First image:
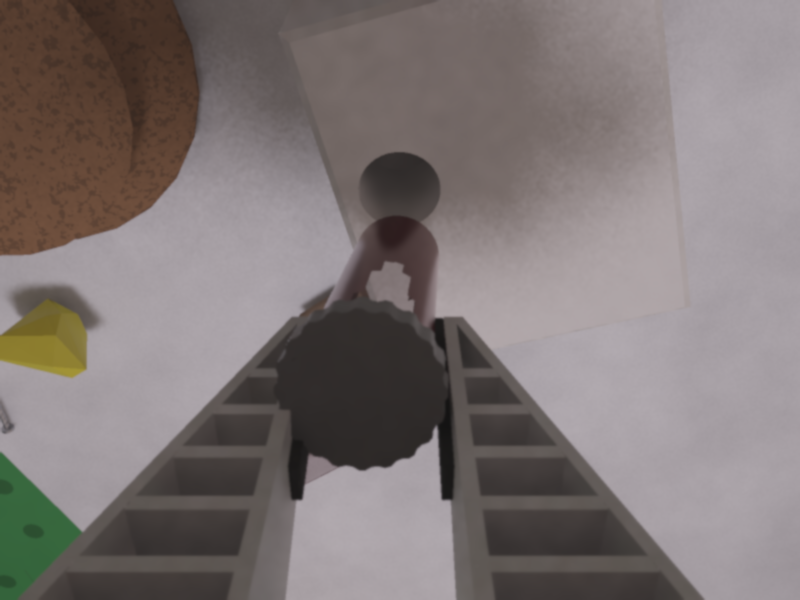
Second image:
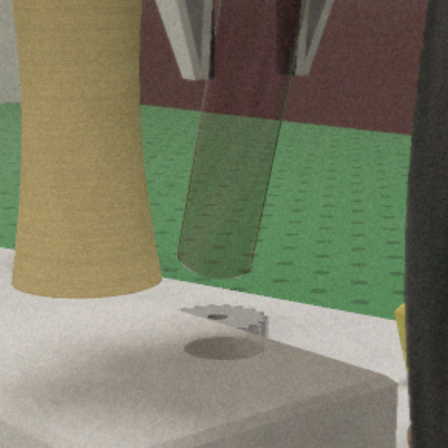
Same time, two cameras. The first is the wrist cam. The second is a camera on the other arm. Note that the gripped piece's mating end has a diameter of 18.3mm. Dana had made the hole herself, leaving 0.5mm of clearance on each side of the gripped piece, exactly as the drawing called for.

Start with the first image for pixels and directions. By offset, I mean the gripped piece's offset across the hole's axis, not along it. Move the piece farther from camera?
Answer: No
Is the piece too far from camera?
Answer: Yes
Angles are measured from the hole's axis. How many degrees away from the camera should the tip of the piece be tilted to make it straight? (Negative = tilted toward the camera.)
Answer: -16°
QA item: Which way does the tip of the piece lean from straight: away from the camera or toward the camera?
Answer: The tip leans 16° away from the camera.
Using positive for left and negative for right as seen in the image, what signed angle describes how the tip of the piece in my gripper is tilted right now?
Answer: -4°
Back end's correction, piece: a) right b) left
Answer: a
